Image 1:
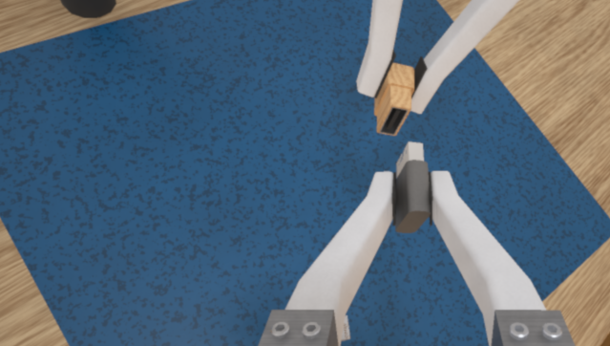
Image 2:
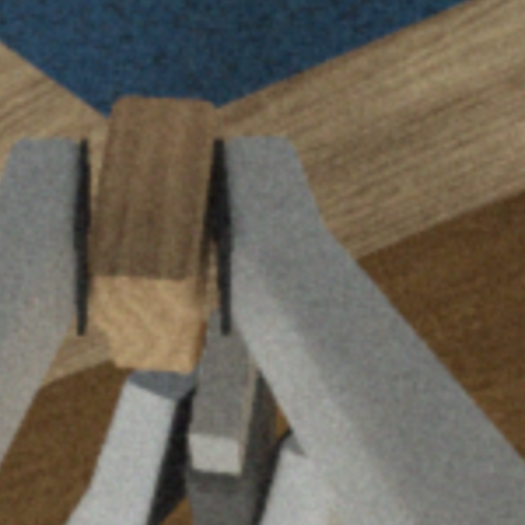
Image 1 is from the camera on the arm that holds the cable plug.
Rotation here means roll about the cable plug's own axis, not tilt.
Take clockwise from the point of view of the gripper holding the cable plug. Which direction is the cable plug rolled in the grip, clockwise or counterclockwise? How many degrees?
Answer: Clockwise, 17 deg
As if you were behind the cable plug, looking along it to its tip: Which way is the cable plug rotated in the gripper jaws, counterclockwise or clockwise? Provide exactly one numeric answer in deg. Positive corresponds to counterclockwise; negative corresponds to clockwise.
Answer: -17
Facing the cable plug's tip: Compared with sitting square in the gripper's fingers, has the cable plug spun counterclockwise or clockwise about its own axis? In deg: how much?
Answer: Counterclockwise, 17 deg
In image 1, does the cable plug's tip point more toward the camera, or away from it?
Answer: Away
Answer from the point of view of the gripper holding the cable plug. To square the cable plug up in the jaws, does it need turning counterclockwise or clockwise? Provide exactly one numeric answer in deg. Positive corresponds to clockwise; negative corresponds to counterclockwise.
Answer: -17
